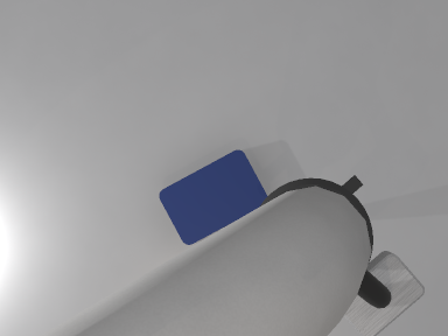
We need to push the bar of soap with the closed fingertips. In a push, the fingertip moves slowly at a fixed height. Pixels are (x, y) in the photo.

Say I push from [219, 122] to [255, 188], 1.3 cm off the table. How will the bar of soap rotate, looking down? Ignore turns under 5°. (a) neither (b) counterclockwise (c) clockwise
c
